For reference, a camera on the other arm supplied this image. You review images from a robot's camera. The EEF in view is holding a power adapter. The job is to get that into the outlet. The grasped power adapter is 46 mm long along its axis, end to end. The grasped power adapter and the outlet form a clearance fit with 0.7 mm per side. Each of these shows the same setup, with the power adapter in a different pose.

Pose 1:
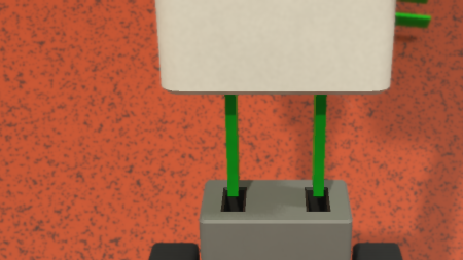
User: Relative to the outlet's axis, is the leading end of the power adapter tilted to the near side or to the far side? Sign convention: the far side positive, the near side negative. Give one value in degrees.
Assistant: 0
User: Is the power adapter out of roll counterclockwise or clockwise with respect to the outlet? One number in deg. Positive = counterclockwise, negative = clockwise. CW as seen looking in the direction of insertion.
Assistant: 0
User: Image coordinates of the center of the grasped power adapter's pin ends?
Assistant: [275, 189]
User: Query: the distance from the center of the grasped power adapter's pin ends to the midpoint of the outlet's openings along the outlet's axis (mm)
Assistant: 1.6 mm

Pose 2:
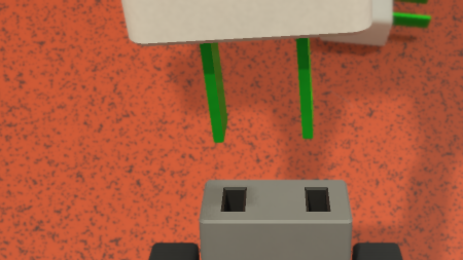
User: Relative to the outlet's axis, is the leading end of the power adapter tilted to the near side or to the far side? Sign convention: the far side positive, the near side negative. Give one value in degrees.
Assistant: +9
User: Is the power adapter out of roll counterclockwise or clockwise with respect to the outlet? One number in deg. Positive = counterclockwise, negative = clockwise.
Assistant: -3
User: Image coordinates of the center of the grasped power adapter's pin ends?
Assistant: [264, 130]
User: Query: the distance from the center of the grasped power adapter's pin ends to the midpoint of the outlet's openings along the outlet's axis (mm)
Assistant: 11.2 mm

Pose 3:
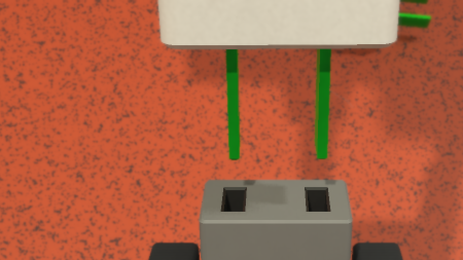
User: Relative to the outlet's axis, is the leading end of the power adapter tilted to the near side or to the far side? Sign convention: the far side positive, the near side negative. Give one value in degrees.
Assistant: 0
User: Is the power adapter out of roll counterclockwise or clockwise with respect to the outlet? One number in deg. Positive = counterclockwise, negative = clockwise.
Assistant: +1
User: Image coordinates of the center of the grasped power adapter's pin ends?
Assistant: [277, 152]
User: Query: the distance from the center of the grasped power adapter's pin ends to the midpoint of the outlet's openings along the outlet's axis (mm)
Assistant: 7.7 mm
